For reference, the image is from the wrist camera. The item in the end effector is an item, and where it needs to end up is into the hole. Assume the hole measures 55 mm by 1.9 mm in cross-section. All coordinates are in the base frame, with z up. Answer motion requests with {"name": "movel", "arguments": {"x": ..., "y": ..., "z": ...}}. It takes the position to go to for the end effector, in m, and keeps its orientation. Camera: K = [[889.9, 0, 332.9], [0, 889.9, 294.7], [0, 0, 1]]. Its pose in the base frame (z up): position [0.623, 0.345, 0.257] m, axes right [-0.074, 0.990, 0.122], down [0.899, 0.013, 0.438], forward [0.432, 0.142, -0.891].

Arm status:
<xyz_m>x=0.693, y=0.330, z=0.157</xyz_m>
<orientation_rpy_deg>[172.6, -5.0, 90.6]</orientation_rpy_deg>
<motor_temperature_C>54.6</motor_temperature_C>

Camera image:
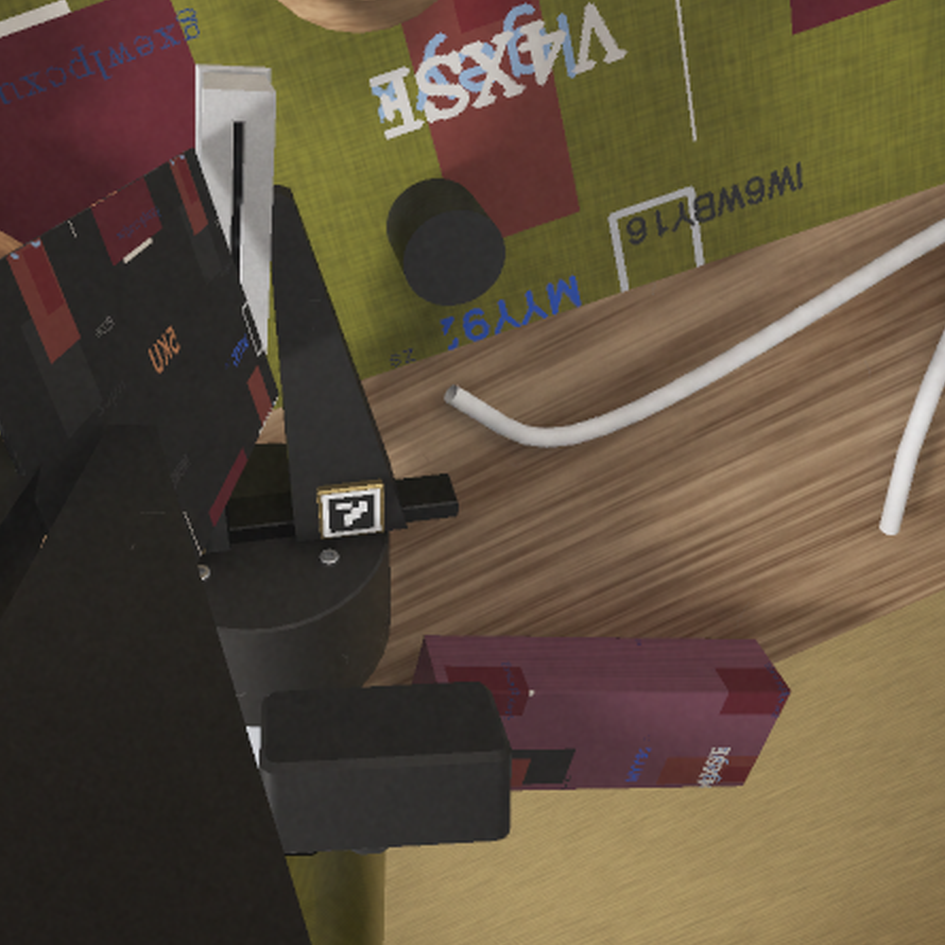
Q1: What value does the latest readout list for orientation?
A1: [172.6, -5.0, 90.6]

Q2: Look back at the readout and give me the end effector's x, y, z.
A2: x=0.693, y=0.330, z=0.157
